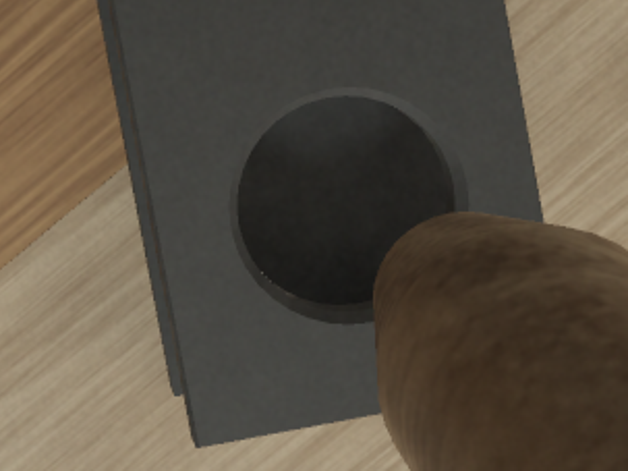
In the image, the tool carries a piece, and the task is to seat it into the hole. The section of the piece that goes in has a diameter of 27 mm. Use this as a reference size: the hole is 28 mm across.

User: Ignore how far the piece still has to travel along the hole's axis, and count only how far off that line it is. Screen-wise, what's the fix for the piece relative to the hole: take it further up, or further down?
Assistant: Take it further up on the screen.
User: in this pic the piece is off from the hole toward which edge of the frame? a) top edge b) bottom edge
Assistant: b
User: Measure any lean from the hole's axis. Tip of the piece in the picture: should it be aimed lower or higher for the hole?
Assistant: lower
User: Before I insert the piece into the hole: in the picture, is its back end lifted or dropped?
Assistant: Dropped
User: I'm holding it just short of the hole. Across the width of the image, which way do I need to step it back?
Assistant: To the left.
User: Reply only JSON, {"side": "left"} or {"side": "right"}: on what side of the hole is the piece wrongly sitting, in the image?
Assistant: {"side": "right"}
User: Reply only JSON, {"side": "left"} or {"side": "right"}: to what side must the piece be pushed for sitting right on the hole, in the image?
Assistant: {"side": "left"}
